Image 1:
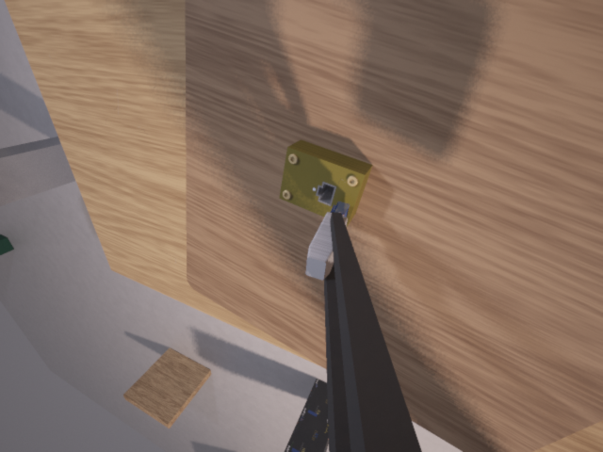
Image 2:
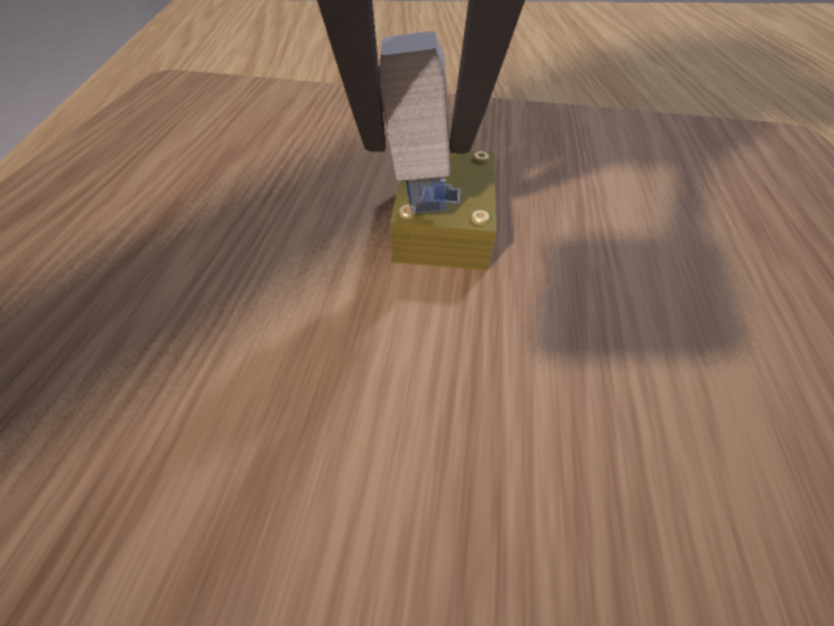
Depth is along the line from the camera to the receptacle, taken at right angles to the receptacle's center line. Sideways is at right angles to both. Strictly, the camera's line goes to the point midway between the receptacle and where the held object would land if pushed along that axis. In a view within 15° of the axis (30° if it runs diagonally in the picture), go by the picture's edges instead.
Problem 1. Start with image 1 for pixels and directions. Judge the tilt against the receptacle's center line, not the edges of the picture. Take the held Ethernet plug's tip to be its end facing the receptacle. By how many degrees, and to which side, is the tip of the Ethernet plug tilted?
7.6° to the left
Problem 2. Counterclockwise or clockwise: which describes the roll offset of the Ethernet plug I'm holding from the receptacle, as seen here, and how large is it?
Counterclockwise, 5.2°.
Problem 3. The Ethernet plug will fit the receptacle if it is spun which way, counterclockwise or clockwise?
clockwise
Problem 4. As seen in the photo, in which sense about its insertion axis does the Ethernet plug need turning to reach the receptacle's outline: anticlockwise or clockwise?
clockwise
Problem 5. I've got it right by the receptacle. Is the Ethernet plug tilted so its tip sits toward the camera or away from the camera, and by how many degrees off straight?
Tip toward the camera, 4.9°
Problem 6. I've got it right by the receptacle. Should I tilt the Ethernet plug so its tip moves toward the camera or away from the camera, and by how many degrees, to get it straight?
Tip away from the camera, 4.9°
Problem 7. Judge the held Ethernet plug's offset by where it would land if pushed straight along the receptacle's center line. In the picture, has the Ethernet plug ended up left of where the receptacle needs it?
No
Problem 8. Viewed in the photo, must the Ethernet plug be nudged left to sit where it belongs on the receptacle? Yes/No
Yes
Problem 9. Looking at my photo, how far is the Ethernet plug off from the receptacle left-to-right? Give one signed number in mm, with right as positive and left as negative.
+13.5 mm
